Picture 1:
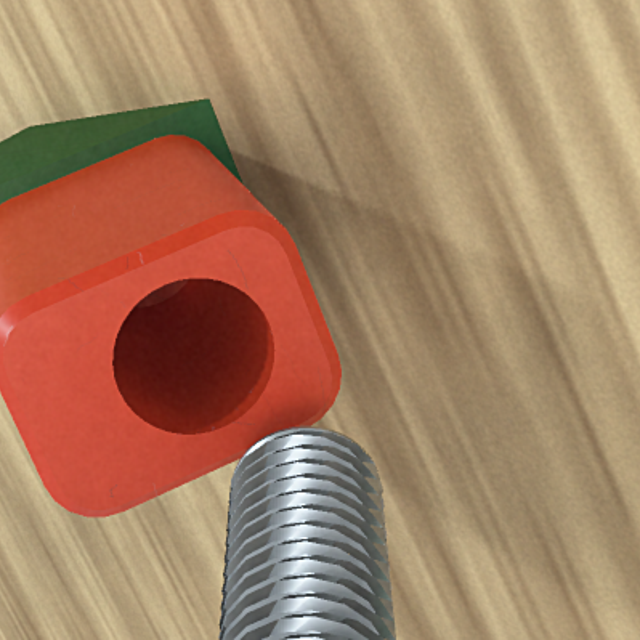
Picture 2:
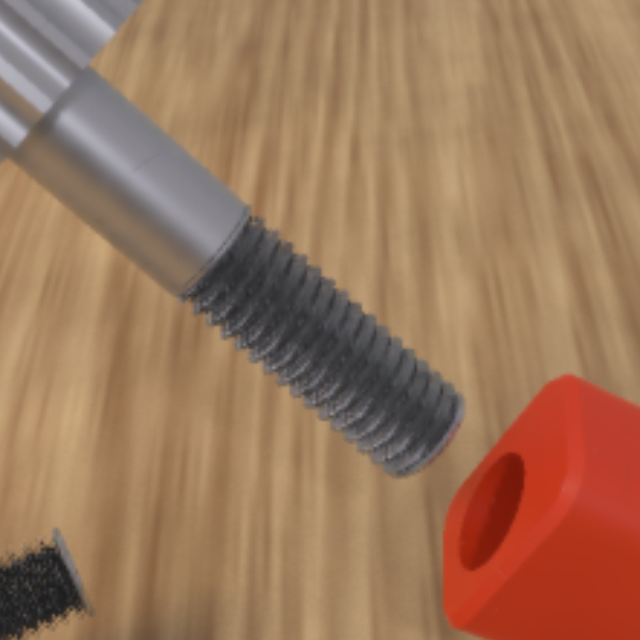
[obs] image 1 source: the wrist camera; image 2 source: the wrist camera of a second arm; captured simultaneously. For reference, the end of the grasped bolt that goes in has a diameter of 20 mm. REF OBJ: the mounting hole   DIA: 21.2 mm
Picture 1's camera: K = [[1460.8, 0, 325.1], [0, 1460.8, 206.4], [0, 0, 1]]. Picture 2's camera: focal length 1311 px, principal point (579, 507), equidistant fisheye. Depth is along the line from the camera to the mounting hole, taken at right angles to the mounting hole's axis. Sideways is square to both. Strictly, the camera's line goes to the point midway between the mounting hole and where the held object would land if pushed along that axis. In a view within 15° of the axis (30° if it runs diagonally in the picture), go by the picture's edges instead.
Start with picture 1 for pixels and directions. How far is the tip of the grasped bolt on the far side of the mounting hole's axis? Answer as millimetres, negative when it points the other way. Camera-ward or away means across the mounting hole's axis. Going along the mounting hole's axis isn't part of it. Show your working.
Picture 1: leading end at (305, 488), mounting hole at (194, 357)
Picture 2: leading end at (428, 437), mounting hole at (490, 510)
Let g be the gap along the axis, d the offset away from picture 1's camera, and s the offset to the right in picture 1
s ≈ 4.2 mm
In picture 1 it looks 21.5 mm out along the axis: 0.34 g + 0.94 d - 0.03 s = 21.5
In picture 2 it looks 15.3 mm out along the axis: 0.93 g + 0.31 d + 0.21 s = 15.3
Solving: g = 8.9 mm, d = 19.8 mm
Answer: 19.8

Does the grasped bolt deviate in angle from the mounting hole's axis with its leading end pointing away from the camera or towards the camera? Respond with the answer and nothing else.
Towards

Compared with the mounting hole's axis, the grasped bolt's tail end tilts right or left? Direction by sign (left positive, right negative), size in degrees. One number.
16

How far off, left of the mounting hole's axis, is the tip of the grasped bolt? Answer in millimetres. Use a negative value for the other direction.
-4.2
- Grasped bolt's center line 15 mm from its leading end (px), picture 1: (306, 559)
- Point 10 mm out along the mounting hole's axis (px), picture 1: (207, 381)
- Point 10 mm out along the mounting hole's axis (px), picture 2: (438, 489)
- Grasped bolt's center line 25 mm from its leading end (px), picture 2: (325, 349)
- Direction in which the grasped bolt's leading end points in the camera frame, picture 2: [0.65, 0.57, 0.50]
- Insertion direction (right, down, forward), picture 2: [0.83, 0.36, 0.43]
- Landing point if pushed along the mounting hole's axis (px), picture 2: (471, 455)
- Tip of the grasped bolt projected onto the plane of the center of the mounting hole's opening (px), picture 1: (290, 462)

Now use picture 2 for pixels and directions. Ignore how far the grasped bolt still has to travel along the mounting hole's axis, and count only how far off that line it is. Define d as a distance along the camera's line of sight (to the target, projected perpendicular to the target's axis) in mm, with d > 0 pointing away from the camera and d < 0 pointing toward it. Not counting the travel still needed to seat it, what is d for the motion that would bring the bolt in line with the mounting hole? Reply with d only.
-18.8

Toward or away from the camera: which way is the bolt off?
Away from the camera
